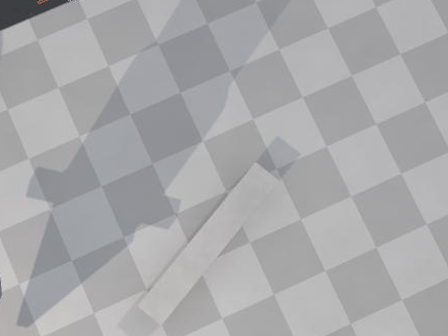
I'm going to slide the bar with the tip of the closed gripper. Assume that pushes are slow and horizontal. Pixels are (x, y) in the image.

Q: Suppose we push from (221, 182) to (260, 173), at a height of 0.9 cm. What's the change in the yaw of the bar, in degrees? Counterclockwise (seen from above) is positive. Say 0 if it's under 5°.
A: -11
